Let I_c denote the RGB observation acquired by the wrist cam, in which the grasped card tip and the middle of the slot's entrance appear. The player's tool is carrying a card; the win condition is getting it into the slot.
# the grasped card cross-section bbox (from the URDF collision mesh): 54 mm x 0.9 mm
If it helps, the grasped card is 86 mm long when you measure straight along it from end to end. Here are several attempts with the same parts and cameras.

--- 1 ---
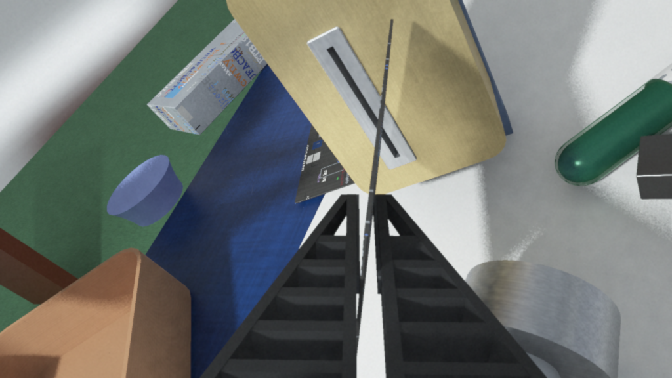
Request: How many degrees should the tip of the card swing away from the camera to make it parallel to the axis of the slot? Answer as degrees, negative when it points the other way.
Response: +2

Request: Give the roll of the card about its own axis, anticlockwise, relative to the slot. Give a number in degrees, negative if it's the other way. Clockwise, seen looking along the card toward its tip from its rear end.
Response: -31

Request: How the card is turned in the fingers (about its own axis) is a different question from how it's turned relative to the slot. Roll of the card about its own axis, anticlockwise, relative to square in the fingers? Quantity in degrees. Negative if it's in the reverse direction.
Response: -2

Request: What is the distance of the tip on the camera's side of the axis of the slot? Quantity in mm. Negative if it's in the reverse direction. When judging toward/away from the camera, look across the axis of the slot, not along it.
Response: +11.3

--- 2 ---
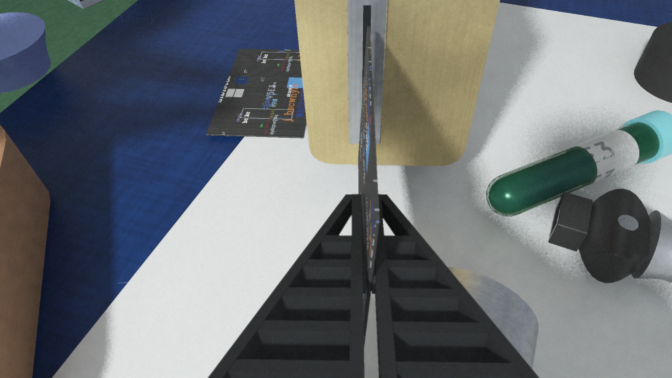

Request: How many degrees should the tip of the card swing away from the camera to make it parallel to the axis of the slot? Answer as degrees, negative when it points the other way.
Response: -5

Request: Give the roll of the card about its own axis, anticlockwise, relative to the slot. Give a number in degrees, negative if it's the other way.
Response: -3

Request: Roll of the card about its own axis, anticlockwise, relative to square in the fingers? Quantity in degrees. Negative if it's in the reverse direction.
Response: -3

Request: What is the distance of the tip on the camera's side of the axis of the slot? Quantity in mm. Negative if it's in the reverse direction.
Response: -3.3

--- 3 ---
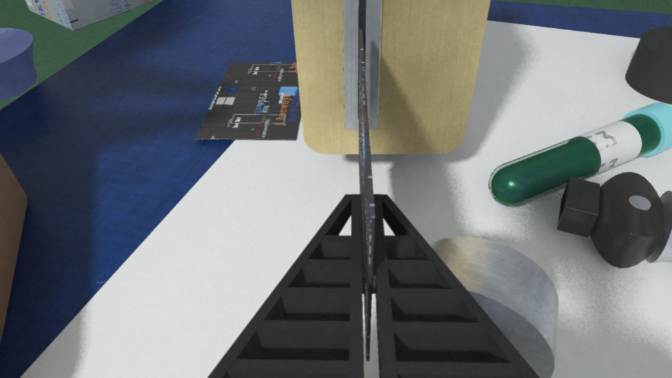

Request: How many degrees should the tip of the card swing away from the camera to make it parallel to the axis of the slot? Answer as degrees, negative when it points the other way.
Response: 0

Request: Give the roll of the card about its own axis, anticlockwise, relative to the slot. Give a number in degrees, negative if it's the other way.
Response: 0

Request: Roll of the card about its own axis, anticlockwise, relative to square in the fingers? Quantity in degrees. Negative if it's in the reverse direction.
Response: 0

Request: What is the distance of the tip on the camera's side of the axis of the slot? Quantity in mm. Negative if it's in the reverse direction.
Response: -14.5
